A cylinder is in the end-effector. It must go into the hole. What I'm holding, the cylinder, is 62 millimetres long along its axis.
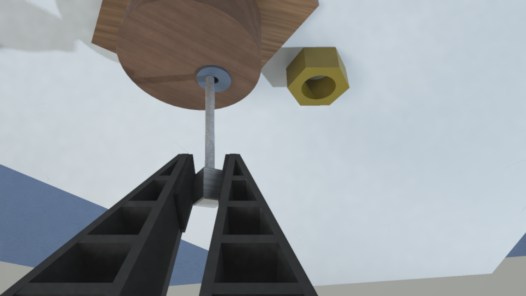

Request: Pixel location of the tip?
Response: (210, 78)

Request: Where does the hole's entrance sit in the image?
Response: (213, 80)

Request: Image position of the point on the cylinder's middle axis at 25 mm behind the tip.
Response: (209, 122)

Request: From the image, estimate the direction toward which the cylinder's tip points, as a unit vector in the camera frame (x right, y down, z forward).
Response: [-0.08, -0.88, 0.47]

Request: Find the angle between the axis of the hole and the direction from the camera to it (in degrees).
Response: 46

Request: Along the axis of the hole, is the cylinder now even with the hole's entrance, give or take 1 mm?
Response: Yes

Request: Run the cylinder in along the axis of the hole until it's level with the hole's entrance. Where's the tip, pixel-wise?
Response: (210, 78)

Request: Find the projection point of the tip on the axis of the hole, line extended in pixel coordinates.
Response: (213, 80)

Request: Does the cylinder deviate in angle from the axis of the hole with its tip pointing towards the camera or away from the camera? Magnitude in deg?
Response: 3° towards

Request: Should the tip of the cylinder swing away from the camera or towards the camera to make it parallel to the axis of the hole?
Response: Away

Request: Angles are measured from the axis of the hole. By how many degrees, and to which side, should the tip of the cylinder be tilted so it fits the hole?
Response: 5° to the right

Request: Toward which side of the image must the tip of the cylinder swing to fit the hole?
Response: Right

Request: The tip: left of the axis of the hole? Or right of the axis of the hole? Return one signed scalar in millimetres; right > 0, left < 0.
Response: -2
